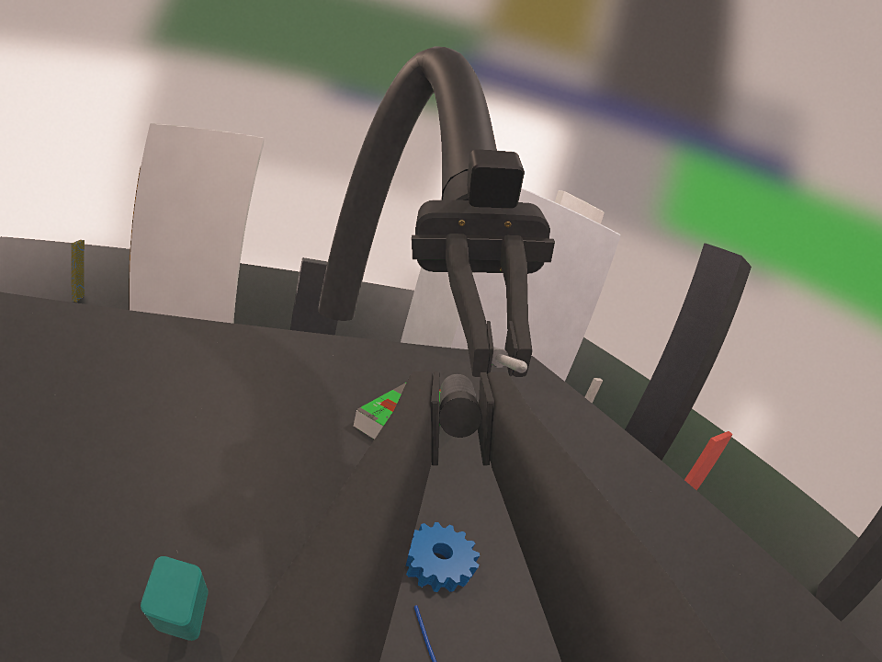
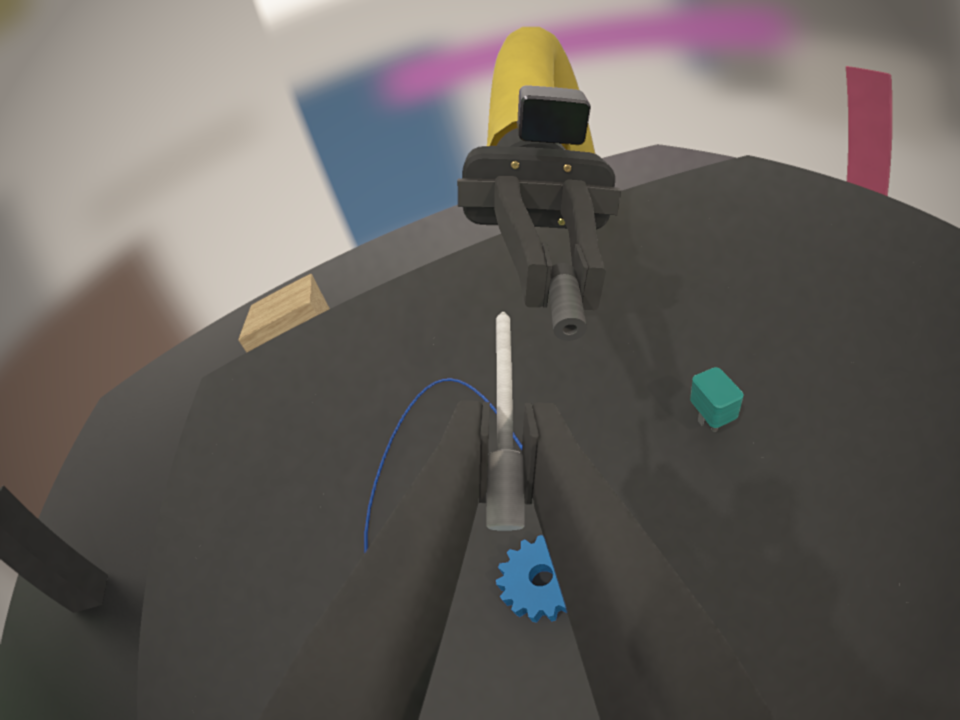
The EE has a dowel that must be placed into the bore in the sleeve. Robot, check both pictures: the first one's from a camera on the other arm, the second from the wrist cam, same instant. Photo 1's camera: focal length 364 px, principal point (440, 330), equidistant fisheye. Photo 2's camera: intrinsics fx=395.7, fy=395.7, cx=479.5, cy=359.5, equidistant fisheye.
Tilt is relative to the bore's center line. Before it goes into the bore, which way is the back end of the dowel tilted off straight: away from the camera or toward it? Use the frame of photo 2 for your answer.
The back end is tilted 6° away from the camera.

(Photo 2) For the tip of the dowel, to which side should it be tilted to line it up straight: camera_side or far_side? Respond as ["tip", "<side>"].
["tip", "far_side"]

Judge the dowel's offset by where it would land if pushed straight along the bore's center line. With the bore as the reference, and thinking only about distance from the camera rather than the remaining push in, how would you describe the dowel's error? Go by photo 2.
Closer to the camera than the target

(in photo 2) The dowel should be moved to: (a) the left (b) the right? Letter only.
b

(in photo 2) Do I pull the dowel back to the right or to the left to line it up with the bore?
right
